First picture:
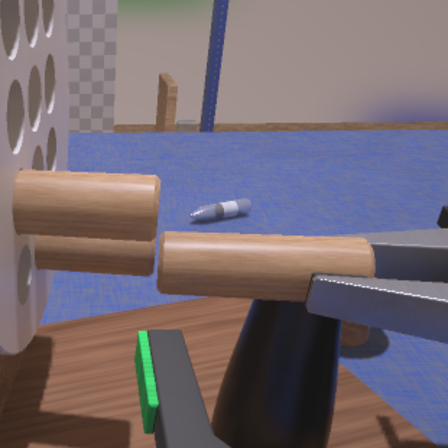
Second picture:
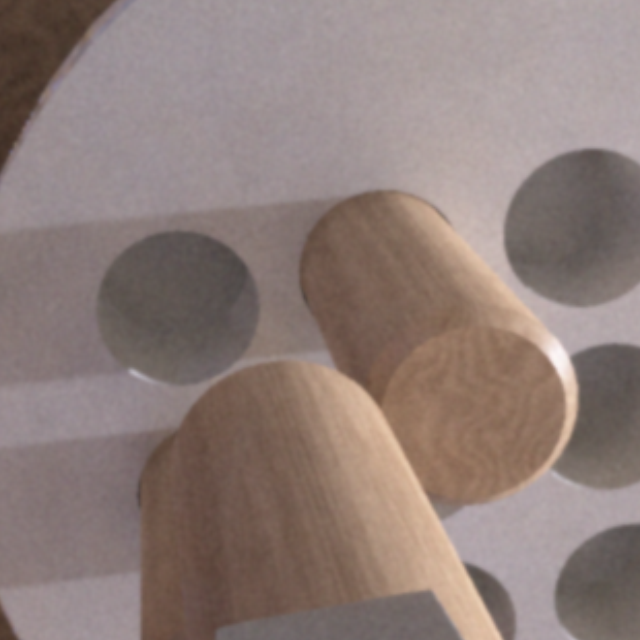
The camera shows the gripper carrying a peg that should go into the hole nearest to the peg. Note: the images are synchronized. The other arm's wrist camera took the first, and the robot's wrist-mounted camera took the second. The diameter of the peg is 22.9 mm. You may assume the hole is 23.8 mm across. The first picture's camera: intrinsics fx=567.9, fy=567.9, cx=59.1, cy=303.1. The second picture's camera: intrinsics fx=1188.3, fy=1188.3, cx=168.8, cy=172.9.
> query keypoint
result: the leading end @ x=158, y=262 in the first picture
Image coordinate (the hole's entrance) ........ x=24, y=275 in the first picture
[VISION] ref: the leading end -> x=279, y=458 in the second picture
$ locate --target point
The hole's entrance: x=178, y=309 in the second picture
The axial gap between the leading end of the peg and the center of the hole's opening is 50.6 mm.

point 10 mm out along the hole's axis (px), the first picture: x=49, y=276
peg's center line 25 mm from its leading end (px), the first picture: x=228, y=265
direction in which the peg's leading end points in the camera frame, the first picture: [-0.98, -0.06, 0.17]
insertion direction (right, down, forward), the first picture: [-0.98, -0.08, 0.16]
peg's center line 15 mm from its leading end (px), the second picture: x=302, y=533
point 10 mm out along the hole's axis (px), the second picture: x=180, y=334
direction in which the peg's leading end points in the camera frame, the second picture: [-0.05, -0.22, 0.97]
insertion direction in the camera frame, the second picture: [-0.02, -0.23, 0.97]
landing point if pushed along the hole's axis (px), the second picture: x=240, y=297
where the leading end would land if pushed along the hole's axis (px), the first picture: x=23, y=253

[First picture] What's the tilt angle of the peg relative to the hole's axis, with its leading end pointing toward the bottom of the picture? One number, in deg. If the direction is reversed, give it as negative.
+1

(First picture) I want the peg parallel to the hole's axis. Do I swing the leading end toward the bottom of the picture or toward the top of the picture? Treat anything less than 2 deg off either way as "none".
none

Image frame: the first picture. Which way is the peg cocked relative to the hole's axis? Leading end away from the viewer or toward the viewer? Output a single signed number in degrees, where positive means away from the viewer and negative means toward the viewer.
+1

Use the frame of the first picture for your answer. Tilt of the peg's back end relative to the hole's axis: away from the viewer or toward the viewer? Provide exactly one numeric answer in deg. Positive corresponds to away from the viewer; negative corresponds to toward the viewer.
-1

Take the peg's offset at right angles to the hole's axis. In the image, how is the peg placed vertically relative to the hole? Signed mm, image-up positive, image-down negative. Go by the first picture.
+8 mm

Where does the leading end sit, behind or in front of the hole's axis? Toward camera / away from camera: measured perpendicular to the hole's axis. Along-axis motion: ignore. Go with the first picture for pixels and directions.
in front

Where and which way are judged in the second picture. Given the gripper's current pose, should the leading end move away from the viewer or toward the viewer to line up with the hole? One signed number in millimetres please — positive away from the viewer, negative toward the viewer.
0

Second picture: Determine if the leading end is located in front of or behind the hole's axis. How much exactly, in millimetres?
0 mm
